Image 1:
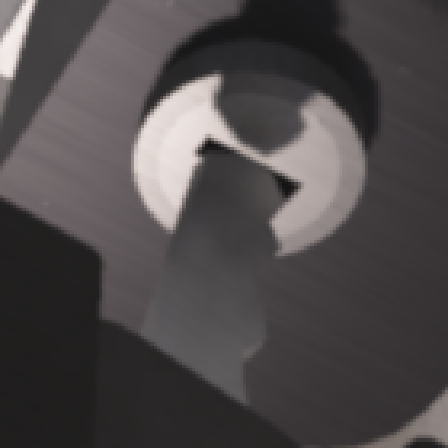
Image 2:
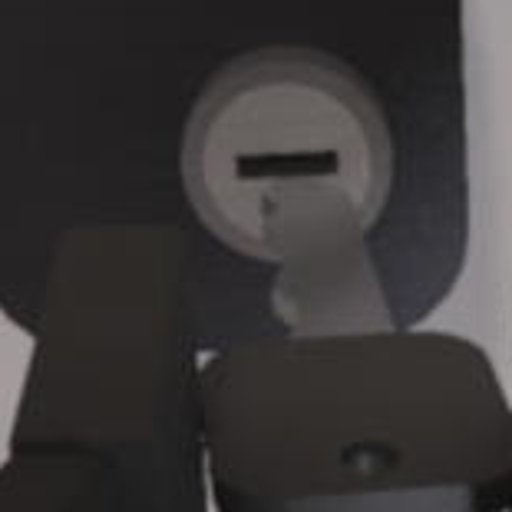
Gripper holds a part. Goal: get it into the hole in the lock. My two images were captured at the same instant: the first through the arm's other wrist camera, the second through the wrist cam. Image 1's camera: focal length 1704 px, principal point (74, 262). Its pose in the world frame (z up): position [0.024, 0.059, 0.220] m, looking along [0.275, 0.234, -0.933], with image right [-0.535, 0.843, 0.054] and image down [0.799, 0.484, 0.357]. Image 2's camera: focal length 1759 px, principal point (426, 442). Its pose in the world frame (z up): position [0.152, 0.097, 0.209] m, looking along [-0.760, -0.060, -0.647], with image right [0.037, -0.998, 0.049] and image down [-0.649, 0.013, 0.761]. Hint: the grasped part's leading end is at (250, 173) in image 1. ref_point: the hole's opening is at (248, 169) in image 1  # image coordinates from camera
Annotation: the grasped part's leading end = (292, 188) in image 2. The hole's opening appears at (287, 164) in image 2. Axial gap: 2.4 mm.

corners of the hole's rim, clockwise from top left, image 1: (207, 134), (303, 184), (288, 203), (193, 153)
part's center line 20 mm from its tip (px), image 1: (215, 309)
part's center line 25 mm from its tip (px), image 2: (328, 320)
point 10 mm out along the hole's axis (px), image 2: (283, 205)
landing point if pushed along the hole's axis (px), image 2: (293, 178)
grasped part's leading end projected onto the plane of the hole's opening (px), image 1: (252, 155)
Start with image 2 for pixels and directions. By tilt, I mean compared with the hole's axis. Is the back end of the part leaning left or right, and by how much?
Right, 8°
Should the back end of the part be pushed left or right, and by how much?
Left, 8°
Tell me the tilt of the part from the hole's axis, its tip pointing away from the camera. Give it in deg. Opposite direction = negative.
-3
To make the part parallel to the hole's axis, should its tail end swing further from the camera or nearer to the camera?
nearer
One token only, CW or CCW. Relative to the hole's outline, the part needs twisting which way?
CCW
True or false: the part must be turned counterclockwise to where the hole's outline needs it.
True
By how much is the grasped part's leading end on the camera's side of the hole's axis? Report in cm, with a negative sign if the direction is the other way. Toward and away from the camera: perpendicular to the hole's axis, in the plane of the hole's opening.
-0.12
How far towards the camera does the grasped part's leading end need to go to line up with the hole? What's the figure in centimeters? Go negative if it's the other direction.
0.12
